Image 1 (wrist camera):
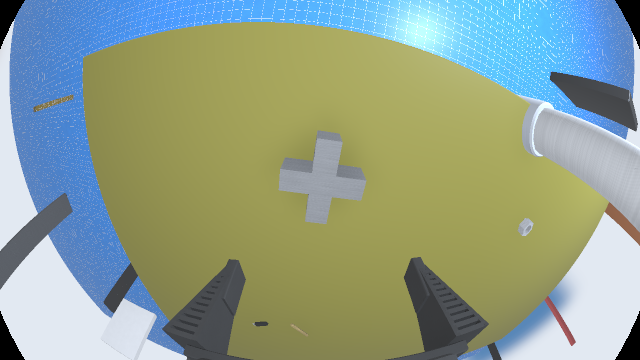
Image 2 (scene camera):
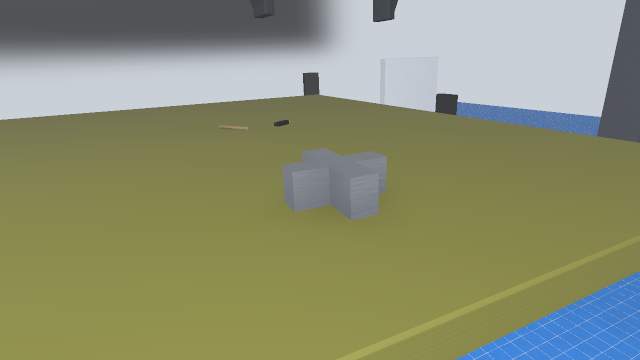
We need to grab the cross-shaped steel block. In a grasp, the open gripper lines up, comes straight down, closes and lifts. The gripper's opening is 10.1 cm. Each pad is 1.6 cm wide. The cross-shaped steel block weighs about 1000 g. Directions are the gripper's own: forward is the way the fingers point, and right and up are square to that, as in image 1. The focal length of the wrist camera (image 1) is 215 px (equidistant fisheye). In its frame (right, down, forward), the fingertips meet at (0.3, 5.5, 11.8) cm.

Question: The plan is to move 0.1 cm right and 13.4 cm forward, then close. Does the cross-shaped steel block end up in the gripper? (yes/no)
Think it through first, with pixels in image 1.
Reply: Open fingertips: (278, 177) and (368, 176)
Their height above the table: 1.0 cm
Way in: clear.
The fingers overlap it by 2.4 cm from their tips.
Width at the pads: 8.9 cm
Once gripped, the pads press on it head-on.
Weight: about 1000 g
Center of mass: (322, 178), 0.2 cm horizontally from the middle of where it's gripped
The pads can hold that.
Answer: yes

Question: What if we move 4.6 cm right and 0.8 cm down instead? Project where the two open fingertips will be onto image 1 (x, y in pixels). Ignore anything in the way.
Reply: (317, 281) and (460, 266)

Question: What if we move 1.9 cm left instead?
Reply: (215, 267) and (377, 271)

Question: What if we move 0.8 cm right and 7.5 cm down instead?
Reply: (274, 324) and (392, 321)

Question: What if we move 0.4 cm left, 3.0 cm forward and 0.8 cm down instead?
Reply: (250, 246) and (387, 245)

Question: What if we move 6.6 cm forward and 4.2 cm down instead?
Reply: (271, 246) and (376, 245)

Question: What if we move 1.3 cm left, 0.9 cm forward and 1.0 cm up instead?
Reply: (224, 247) and (387, 248)

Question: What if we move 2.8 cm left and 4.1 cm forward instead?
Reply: (223, 227) and (354, 229)
